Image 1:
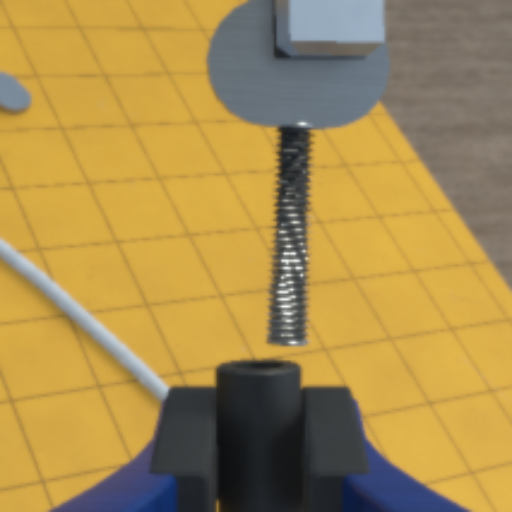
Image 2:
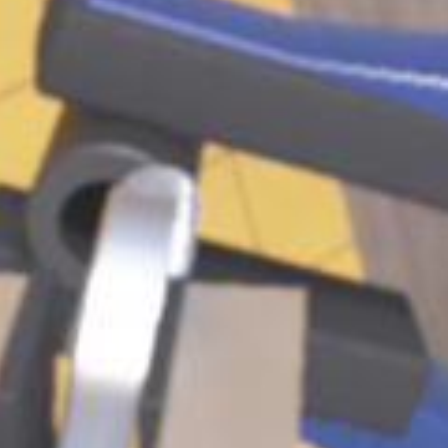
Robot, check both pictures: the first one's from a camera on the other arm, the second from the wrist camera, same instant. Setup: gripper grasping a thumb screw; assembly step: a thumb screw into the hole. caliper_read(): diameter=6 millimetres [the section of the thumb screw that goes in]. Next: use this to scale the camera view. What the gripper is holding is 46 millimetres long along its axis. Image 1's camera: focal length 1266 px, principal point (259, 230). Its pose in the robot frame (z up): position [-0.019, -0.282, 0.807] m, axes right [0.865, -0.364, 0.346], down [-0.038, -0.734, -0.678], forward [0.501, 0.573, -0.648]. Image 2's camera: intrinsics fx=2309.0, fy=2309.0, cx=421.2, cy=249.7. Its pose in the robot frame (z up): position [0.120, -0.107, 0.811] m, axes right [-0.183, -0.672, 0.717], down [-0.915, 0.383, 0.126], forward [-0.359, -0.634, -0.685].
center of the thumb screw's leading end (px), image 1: (287, 343)
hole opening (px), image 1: (258, 365)
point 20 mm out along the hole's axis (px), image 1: (256, 219)
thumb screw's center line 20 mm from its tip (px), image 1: (292, 194)
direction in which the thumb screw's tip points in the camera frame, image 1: [-0.04, 1.00, 0.03]
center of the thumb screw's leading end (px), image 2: (158, 205)
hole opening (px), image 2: (105, 225)
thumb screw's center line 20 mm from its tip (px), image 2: (132, 300)
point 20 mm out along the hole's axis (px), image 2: (74, 336)
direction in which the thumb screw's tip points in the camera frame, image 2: [-0.03, -0.31, 0.95]
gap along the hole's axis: 3 mm
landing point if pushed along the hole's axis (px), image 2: (162, 189)
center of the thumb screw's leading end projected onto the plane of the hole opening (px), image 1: (287, 368)

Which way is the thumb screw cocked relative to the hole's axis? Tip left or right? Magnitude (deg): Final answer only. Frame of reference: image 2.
1 degree right

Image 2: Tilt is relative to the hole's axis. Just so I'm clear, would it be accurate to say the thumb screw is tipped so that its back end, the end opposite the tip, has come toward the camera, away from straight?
Yes

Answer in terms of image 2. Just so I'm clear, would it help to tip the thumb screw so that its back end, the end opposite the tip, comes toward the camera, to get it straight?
No

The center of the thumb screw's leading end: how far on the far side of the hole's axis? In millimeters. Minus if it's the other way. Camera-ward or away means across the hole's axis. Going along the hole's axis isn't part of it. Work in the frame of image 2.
-4

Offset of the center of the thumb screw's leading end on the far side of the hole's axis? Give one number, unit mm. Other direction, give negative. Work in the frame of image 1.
-3

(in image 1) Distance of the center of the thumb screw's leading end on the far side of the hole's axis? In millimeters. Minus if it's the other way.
-3

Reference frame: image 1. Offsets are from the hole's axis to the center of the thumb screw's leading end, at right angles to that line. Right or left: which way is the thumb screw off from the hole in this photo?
It's off to the right.

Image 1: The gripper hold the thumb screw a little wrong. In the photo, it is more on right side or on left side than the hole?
Right side
